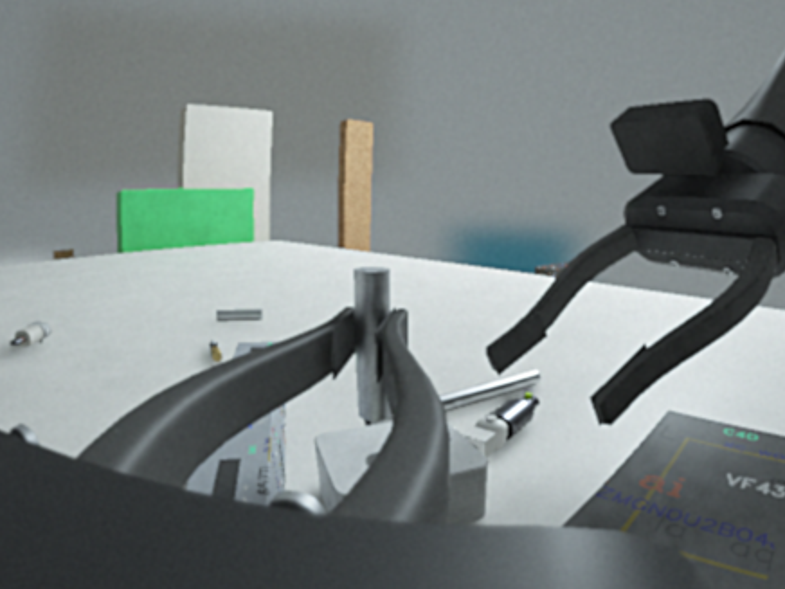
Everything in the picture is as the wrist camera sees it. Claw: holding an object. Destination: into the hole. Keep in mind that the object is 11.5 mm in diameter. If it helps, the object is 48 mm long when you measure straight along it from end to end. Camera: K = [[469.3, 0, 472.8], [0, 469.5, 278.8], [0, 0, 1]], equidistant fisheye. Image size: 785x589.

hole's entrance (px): (381, 460)
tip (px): (375, 413)
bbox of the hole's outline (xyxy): [364, 451, 398, 469]
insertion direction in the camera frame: [-0.03, 0.99, 0.16]
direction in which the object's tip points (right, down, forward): [-0.03, 0.99, 0.16]
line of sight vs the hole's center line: 59 degrees
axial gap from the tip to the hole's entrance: 22 mm
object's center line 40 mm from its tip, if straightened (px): (372, 295)
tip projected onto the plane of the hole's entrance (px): (378, 469)

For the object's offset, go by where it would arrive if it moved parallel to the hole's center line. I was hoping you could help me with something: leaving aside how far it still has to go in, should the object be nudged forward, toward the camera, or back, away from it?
back

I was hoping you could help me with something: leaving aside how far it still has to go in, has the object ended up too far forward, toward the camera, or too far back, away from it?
forward

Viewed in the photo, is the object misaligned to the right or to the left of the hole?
Left

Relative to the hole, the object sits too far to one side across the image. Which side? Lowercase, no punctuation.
left
